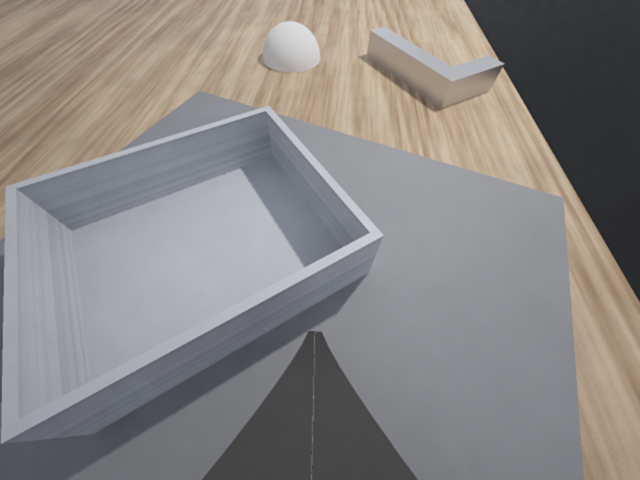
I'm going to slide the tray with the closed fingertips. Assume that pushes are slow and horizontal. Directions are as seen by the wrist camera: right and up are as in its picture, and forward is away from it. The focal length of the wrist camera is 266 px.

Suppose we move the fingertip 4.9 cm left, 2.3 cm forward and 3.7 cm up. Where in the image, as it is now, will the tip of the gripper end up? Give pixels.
(218, 249)

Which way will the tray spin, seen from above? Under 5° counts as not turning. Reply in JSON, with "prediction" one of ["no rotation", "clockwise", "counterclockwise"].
{"prediction": "no rotation"}

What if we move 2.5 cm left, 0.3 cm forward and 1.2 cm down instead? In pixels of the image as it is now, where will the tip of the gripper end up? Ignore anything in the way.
(258, 364)
